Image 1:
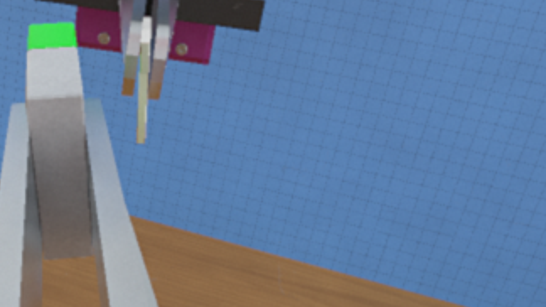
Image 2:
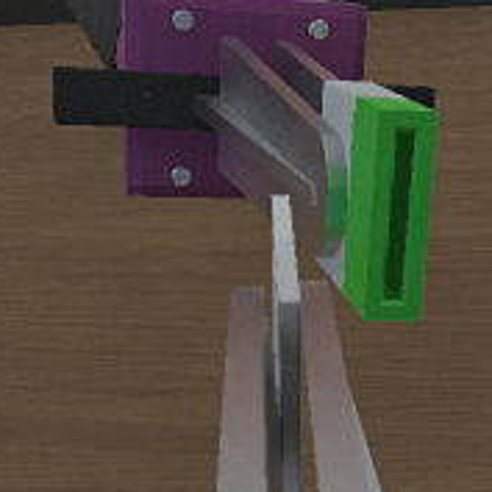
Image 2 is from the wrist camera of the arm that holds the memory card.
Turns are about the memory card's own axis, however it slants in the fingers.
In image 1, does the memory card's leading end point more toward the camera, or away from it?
toward

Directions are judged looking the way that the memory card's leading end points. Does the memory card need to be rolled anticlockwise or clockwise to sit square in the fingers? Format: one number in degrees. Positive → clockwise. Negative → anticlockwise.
-5

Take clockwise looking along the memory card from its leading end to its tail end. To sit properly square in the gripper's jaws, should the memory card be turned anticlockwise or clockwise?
clockwise

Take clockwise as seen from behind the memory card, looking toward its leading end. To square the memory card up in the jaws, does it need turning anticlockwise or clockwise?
anticlockwise

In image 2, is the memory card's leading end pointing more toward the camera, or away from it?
away
